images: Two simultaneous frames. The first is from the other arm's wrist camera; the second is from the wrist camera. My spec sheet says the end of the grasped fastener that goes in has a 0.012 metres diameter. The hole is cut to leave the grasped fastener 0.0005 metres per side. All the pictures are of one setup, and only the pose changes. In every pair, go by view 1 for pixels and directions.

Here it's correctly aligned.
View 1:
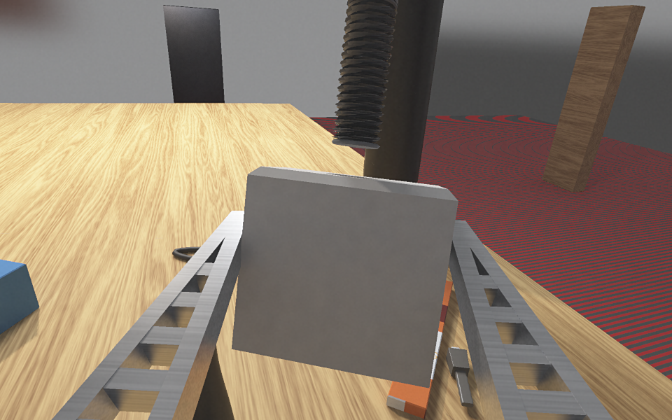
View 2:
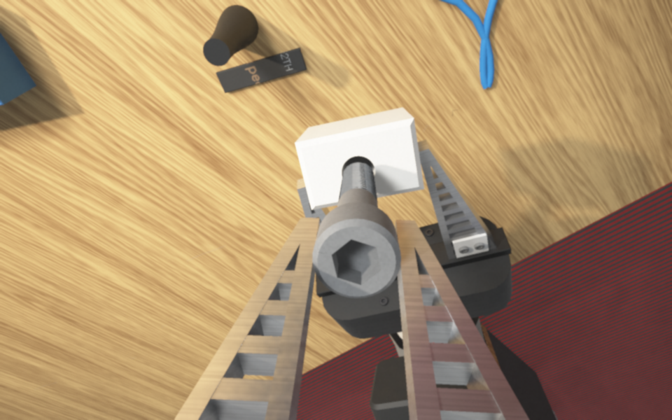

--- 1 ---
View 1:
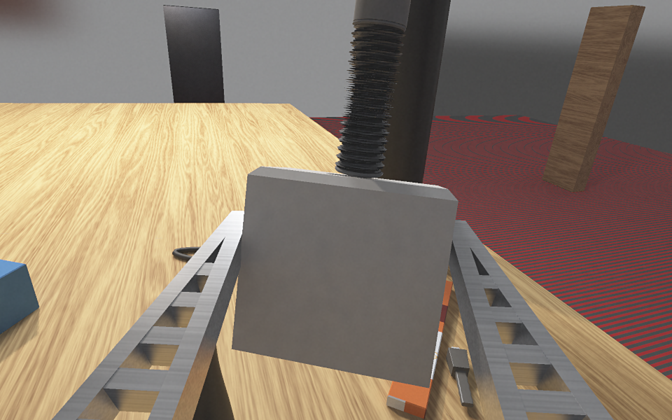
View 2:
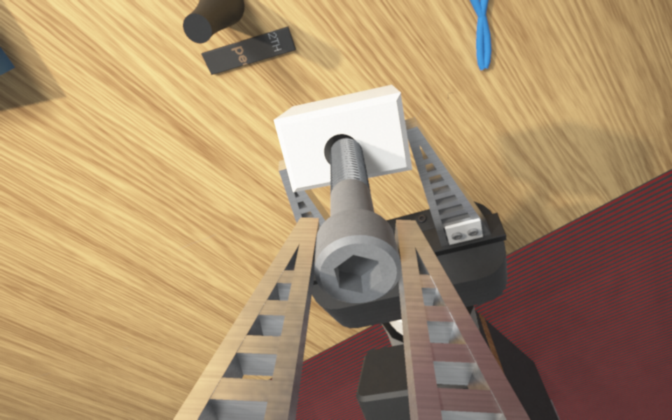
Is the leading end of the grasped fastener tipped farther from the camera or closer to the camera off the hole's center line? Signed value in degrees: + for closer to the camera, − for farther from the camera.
-10
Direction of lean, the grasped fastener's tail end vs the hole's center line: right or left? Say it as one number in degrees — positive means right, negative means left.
1
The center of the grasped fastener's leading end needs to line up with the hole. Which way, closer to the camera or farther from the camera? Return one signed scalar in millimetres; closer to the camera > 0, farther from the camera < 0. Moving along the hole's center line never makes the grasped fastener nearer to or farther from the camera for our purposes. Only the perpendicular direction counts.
-0.8
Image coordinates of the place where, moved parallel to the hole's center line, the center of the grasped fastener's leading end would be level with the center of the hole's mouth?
[357, 177]

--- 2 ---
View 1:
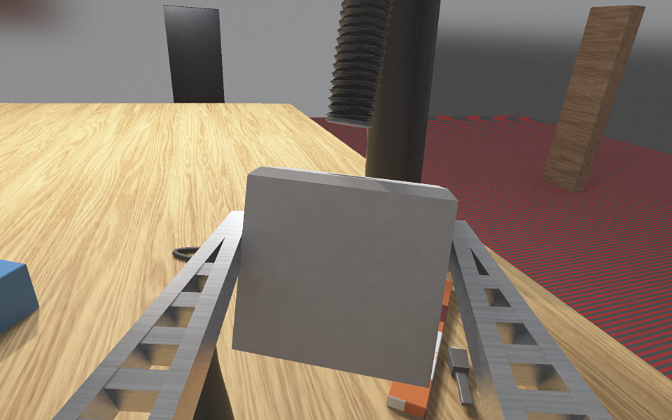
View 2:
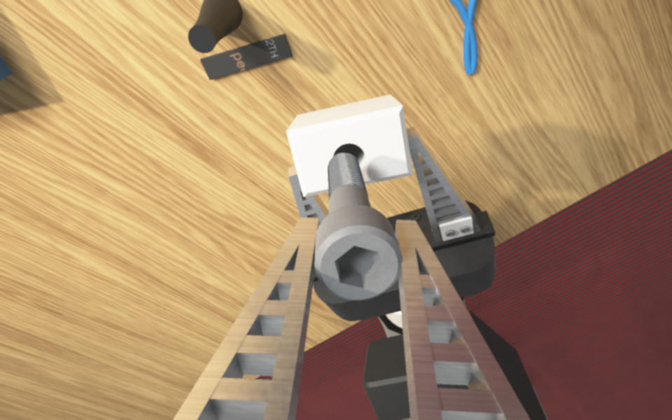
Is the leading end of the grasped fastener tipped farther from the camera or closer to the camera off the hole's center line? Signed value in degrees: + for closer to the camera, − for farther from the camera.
-3
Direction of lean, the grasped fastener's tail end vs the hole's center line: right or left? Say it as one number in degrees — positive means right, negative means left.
2
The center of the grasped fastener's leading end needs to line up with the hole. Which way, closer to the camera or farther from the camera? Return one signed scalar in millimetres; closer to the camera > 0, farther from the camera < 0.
0.9
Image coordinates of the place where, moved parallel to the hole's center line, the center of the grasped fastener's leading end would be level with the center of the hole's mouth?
[342, 175]

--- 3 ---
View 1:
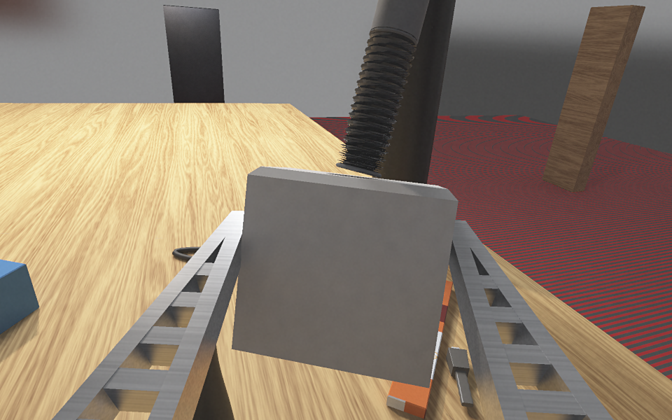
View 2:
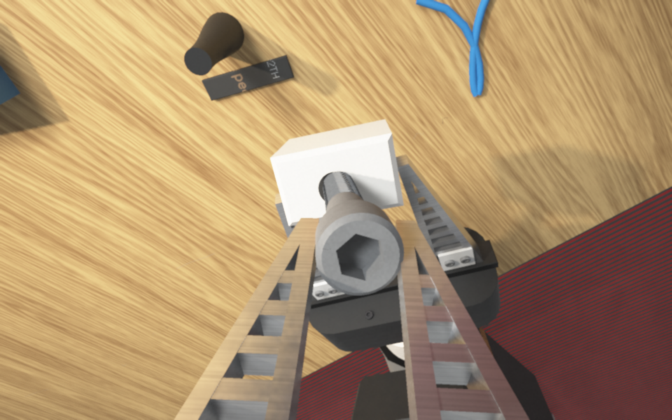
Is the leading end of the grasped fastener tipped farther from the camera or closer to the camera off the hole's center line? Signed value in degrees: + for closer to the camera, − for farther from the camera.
1
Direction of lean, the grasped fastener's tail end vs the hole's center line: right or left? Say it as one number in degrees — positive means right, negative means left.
8
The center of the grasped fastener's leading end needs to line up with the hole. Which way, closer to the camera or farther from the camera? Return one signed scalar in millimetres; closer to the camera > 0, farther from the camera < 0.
0.8
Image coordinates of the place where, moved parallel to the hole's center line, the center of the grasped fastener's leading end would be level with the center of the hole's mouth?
[357, 176]

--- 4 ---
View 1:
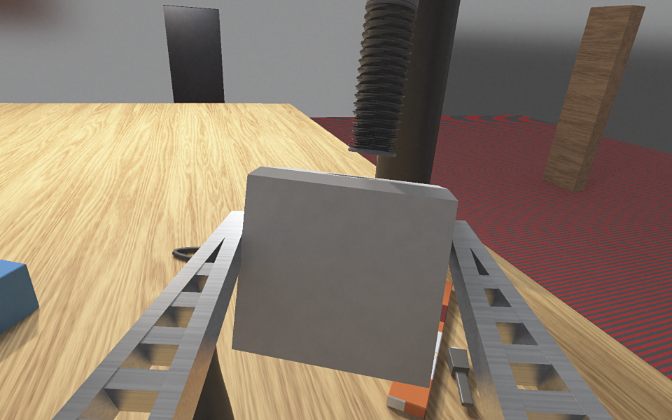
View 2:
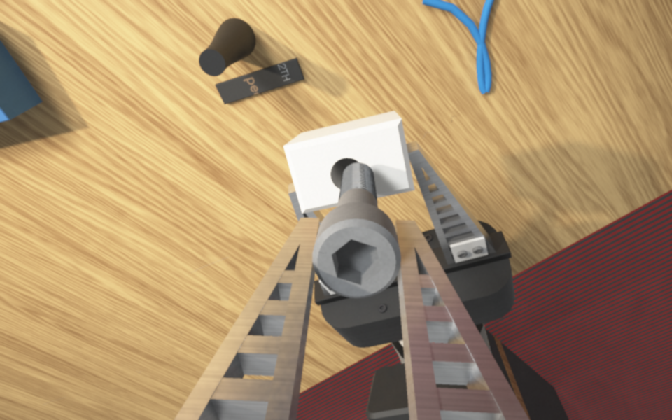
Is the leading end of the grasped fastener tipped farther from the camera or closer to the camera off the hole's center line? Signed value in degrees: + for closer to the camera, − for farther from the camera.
-2
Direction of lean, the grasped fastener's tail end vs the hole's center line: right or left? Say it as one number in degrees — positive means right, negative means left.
0
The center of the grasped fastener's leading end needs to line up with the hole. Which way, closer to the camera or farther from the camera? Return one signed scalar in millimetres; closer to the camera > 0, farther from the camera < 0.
-1.1
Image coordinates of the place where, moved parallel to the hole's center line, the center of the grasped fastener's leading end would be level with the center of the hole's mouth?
[368, 178]
